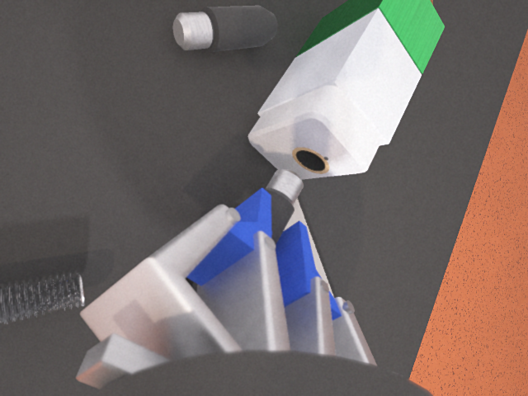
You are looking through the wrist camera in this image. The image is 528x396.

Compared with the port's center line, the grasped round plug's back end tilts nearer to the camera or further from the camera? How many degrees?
0°
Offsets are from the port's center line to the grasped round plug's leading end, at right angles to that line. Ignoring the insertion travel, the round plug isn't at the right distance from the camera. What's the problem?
It's too far from the camera.
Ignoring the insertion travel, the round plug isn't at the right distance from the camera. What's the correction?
Bring it closer to the camera.
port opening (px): x=310, y=160
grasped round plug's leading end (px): x=291, y=175
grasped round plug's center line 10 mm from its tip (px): x=280, y=194
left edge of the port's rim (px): x=296, y=152
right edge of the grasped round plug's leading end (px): x=301, y=181
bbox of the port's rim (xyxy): [296, 150, 325, 171]
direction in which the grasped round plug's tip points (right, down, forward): [0.48, -0.81, 0.34]
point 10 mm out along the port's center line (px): x=300, y=178
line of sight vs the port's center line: 61°
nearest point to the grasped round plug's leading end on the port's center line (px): x=301, y=176
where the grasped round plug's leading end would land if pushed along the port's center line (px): x=300, y=160
